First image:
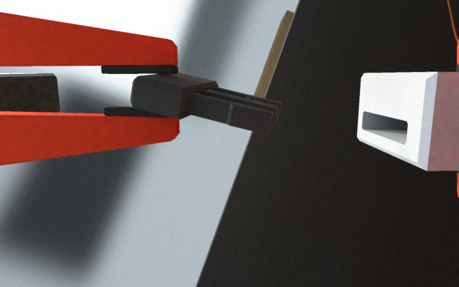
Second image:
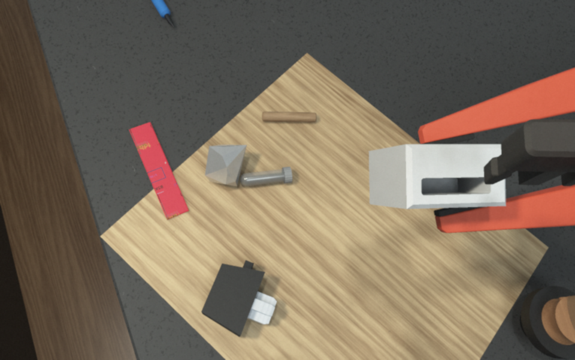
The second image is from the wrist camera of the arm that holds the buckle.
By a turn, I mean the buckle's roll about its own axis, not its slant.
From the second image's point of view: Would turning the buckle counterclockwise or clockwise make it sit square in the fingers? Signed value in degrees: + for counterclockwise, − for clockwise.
2

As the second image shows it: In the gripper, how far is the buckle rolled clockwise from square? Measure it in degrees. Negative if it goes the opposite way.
2

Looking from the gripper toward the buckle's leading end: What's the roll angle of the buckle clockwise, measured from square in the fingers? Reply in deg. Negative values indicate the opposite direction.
2
